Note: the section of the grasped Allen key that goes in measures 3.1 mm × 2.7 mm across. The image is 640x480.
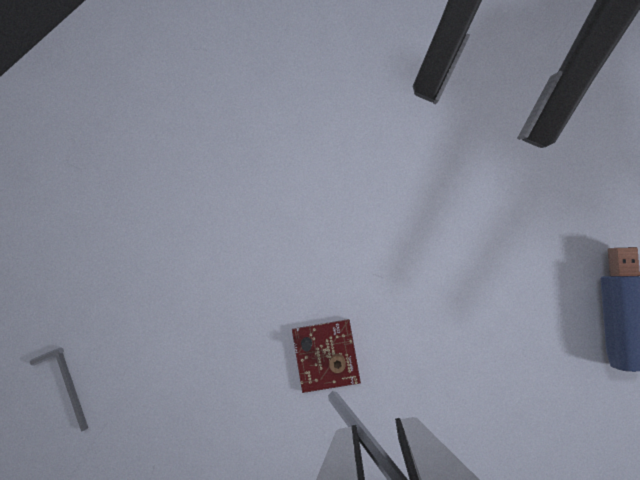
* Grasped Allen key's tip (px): (332, 395)
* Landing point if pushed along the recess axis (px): (334, 349)
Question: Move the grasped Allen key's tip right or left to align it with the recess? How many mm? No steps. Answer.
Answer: 1.2 mm right
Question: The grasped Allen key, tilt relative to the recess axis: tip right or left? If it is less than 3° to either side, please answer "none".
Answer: Left
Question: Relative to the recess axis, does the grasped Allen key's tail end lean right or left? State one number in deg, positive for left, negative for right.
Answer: -23.2
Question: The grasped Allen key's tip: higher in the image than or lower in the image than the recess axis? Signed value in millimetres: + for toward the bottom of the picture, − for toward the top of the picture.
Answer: -6.2
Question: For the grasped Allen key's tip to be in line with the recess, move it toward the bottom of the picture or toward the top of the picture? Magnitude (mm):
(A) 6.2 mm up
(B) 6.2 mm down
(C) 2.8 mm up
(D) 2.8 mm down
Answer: B
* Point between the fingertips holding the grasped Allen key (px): (377, 431)
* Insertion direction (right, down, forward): [0.05, 0.07, 1.00]
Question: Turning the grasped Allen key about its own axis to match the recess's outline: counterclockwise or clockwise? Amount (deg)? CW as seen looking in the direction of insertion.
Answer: Can't tell exactly from this view: probably between 11.0° clockwise and 21.0° counterclockwise. A closer look or another angle would help.
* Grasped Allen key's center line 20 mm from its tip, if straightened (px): (331, 428)
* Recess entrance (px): (337, 364)
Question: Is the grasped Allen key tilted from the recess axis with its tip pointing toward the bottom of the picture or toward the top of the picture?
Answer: Up
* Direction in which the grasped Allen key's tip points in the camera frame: [-0.35, -0.10, 0.93]
